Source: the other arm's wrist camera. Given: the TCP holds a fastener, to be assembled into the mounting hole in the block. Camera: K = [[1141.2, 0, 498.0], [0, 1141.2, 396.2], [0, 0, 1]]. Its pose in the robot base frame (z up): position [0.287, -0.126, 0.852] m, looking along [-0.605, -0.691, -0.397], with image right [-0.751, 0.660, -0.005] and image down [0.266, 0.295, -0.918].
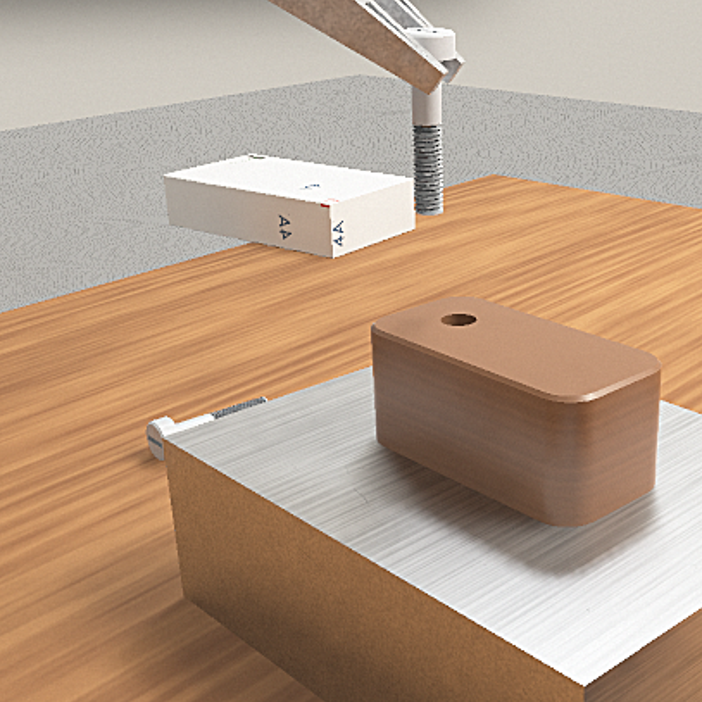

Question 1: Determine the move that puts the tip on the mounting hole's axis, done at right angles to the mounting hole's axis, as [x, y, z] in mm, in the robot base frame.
[2.4, 11.8, 0.0]
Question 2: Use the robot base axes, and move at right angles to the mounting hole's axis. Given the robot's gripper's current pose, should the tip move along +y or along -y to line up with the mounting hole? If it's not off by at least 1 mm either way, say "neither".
+y
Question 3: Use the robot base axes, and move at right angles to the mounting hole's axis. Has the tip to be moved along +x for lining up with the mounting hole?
yes
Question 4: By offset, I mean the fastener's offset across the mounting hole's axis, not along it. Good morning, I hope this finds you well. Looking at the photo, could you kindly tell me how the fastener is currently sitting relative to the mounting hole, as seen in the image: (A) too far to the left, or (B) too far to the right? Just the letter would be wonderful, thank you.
A
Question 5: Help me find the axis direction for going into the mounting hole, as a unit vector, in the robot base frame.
[0.00, 0.00, -1.00]
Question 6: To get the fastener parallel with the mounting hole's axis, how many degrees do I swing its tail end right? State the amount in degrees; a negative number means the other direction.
0
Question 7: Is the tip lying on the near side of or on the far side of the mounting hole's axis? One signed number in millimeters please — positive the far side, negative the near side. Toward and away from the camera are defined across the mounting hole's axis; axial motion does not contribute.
+10.7
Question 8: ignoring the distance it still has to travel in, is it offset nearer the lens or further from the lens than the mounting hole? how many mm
further from the lens, 10.7 mm
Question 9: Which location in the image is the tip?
[428, 212]
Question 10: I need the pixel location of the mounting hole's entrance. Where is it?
[458, 319]
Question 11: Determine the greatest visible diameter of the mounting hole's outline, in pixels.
36 px
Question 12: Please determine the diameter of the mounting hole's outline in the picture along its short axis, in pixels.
12 px
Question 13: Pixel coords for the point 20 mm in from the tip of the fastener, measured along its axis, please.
[426, 112]
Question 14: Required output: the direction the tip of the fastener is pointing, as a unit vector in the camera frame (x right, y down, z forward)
[0.00, 0.92, 0.40]
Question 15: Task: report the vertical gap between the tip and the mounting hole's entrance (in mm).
19.5 mm
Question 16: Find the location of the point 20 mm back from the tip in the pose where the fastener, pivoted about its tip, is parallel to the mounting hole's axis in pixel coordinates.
[425, 112]
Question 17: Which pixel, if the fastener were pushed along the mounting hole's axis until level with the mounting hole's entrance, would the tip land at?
[431, 303]
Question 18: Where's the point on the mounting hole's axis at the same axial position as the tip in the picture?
[456, 225]
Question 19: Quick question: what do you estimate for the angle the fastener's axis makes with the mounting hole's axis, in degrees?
0 degrees
